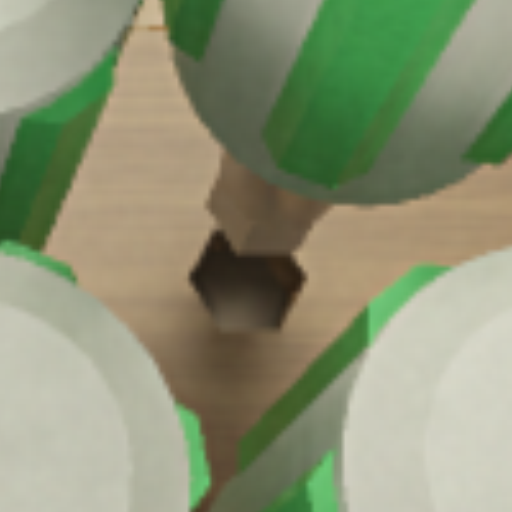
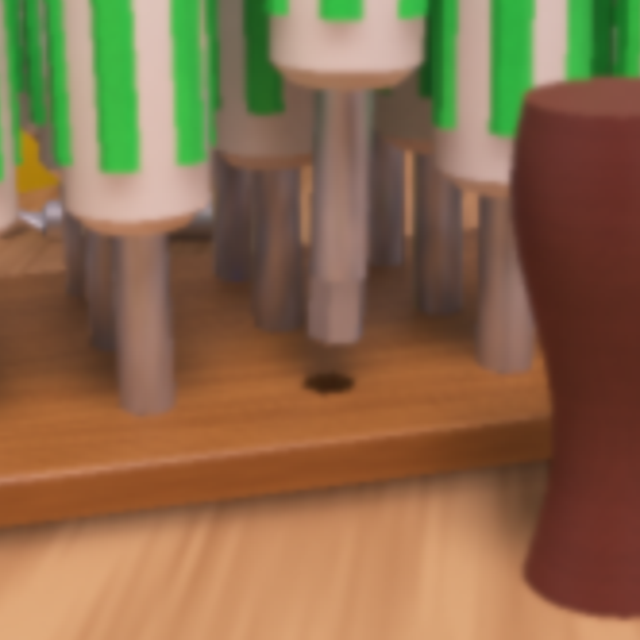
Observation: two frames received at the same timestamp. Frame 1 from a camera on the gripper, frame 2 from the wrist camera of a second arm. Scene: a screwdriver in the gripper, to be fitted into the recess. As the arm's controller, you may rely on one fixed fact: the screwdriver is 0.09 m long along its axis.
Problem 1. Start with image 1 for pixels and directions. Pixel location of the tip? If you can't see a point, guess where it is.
(263, 205)
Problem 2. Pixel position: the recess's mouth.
(247, 278)
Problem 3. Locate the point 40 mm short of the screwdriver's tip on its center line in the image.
(350, 34)
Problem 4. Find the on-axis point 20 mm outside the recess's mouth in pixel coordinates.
(298, 208)
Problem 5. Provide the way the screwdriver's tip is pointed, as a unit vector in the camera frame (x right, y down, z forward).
[0.03, 0.30, 0.95]
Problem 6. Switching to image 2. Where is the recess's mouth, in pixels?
(328, 383)
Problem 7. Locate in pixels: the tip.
(335, 337)
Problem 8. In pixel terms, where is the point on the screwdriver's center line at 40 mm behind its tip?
(344, 70)
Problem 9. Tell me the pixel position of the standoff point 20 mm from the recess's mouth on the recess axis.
(326, 258)
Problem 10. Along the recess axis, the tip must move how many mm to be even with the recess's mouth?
8.6 mm
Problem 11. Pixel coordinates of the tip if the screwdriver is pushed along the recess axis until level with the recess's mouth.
(336, 391)
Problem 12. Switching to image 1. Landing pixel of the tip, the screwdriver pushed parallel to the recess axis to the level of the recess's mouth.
(242, 235)
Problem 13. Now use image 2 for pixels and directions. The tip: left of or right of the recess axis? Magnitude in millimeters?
Right, 1.1 mm
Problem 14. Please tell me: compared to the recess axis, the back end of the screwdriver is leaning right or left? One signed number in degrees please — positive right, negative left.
3
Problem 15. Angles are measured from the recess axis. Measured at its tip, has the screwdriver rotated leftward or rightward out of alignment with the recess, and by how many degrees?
Leftward, 3°
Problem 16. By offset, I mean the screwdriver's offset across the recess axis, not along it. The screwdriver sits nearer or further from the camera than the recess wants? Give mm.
Nearer, 3.0 mm.
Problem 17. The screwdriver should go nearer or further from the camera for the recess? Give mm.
Further, 3.0 mm.
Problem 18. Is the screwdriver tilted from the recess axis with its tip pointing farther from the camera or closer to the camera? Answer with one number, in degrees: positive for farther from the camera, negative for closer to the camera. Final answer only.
-1
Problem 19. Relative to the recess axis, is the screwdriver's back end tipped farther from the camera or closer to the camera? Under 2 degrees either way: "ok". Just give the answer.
ok
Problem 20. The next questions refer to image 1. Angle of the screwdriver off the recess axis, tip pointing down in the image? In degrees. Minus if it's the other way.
-1
